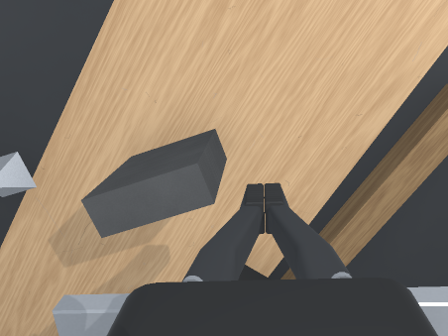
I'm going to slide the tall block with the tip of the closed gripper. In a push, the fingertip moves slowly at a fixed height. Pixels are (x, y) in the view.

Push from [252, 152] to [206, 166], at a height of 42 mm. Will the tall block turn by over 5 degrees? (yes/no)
no
